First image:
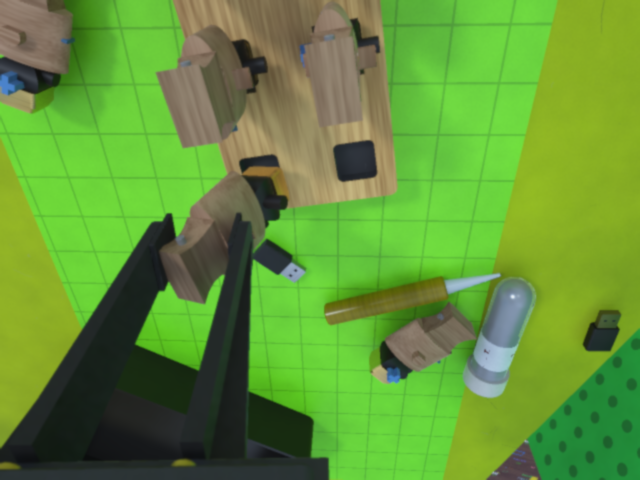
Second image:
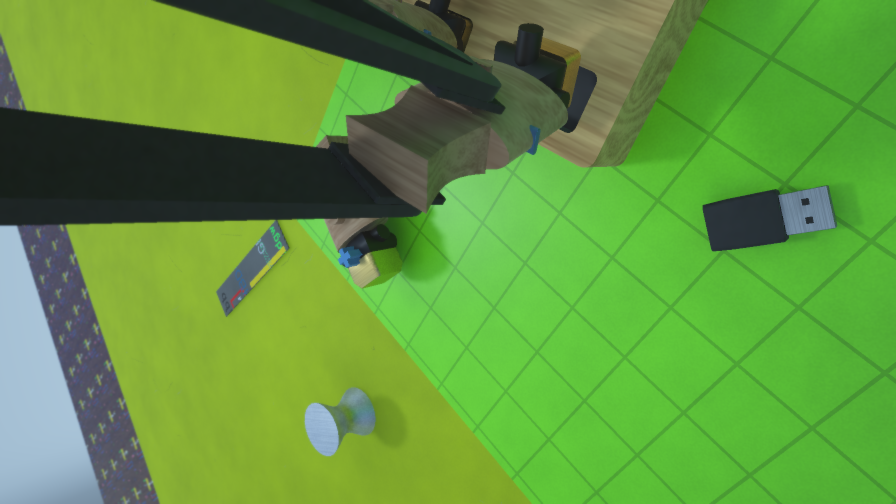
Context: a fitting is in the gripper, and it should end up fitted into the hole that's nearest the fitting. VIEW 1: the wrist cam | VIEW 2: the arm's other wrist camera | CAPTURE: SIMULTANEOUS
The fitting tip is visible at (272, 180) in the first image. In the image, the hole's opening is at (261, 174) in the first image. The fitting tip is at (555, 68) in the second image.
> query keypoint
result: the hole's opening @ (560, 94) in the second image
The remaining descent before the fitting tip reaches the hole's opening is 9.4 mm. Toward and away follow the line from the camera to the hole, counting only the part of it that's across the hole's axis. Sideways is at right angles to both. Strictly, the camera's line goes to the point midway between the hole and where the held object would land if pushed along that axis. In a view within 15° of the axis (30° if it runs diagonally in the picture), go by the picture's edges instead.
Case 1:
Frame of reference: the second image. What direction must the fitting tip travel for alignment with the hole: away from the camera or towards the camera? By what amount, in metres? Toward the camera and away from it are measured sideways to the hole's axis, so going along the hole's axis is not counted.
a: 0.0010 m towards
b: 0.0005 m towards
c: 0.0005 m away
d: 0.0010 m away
d

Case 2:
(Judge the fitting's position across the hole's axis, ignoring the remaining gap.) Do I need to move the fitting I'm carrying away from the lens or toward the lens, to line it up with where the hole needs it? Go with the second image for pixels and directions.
I need to move it away from the lens.

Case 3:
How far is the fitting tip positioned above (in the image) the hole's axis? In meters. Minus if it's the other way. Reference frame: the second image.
0.0070

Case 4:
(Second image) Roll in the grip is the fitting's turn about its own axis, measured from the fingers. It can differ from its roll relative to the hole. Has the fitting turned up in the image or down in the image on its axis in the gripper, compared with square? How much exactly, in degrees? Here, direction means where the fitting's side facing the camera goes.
15° up

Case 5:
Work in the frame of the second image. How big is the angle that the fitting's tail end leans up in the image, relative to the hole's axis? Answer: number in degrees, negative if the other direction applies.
-24

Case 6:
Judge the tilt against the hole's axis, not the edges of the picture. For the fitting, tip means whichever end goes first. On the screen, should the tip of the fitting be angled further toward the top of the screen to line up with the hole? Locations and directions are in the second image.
No

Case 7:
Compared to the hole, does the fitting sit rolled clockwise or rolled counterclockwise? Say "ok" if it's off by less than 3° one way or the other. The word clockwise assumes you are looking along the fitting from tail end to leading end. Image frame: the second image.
ok
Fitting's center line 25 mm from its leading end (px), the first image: (244, 209)
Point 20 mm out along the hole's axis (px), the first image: (254, 192)
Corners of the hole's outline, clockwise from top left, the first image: (237, 159), (276, 153), (285, 189), (247, 195)
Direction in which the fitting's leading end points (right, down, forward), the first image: [0.43, -0.61, 0.66]
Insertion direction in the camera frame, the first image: [0.05, -0.55, 0.84]
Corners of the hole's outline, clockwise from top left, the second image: (548, 52), (600, 74), (572, 136), (523, 111)
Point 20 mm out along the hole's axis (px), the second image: (528, 87)
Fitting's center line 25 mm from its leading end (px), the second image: (506, 95)
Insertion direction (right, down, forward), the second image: [0.63, -0.13, 0.77]
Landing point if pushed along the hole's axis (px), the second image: (569, 72)
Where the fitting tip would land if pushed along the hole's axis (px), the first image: (275, 172)

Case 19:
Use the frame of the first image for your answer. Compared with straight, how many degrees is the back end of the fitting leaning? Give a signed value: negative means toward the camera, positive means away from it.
+17°

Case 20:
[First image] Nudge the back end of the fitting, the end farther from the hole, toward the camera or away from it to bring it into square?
Toward the camera
